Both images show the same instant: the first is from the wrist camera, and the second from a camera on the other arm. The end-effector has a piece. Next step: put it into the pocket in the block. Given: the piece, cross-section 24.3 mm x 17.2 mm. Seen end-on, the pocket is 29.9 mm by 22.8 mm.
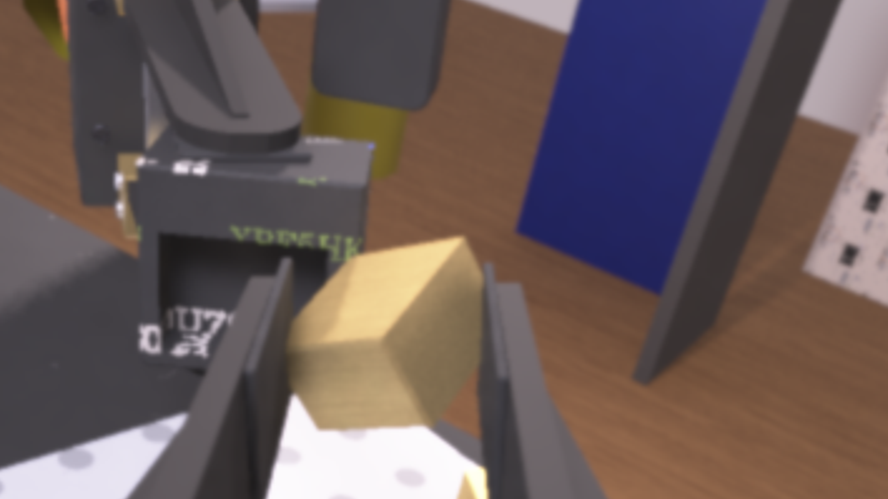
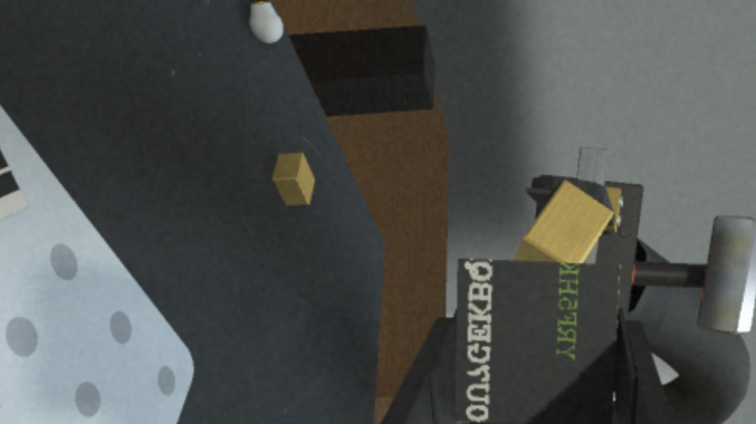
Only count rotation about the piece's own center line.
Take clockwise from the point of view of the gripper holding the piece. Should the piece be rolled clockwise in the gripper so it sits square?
yes
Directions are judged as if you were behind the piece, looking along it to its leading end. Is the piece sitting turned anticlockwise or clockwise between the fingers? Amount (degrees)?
anticlockwise, 30 degrees
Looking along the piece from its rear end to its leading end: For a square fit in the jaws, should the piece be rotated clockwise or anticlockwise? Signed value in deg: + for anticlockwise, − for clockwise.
-30
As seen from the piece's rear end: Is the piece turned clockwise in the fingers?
no
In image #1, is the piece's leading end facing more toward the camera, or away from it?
away
